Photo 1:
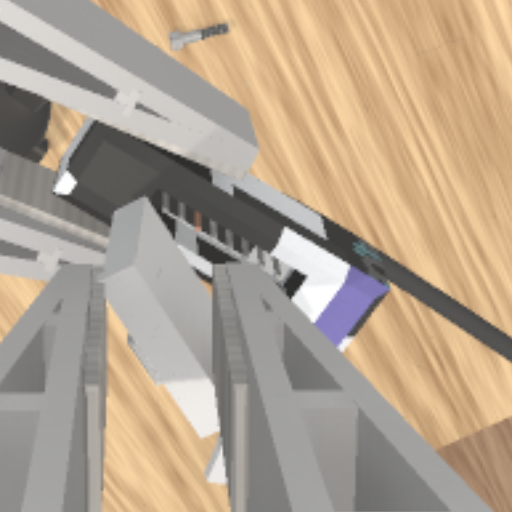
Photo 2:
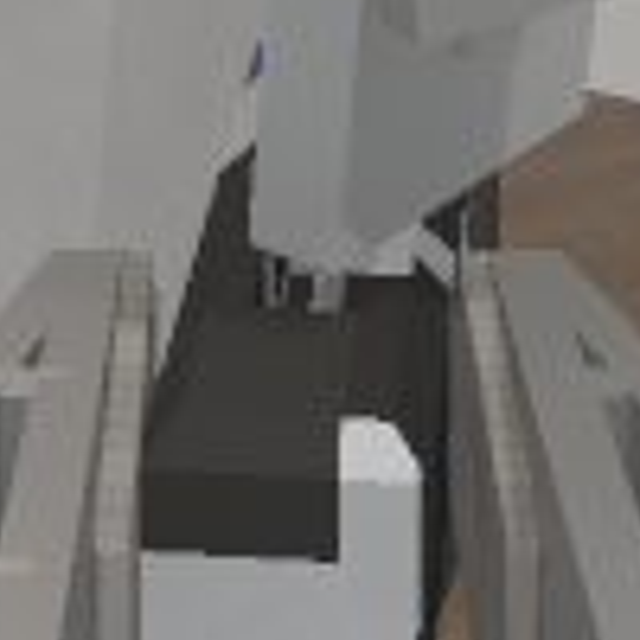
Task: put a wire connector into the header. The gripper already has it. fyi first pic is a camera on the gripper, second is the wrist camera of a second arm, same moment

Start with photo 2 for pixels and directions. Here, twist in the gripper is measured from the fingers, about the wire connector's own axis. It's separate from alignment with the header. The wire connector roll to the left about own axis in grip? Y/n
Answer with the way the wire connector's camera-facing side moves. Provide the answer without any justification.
no

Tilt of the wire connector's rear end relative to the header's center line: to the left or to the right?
right

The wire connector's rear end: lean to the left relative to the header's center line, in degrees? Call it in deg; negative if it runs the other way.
-5

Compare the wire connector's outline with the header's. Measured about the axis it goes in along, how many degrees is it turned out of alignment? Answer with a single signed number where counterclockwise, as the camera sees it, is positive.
-28 degrees

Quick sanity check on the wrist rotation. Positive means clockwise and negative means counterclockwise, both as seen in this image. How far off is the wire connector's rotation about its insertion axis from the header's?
28°

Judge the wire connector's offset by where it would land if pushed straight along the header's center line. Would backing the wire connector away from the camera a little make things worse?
No

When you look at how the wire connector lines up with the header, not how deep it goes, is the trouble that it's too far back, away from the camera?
No

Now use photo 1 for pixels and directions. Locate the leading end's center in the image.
(175, 271)

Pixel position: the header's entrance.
(222, 248)

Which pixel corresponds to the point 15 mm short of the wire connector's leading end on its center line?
(170, 328)

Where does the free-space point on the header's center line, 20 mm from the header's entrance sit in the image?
(227, 313)

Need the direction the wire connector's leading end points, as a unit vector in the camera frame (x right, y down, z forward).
[0.08, -0.35, 0.93]

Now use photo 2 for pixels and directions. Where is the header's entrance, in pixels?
(332, 195)

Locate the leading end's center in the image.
(425, 177)

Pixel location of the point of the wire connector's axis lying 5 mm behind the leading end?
(433, 95)

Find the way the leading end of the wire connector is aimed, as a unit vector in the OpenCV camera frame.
[-0.07, 0.95, 0.30]

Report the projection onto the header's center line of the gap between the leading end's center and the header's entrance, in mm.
3.9

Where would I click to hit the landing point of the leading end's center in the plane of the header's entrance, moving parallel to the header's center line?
(424, 240)

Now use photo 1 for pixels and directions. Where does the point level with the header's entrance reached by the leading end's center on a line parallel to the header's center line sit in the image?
(175, 259)

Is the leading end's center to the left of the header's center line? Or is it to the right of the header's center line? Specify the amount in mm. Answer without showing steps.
7.4 mm left

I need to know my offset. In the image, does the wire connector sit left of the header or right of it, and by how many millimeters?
Left of it, 7.4 mm
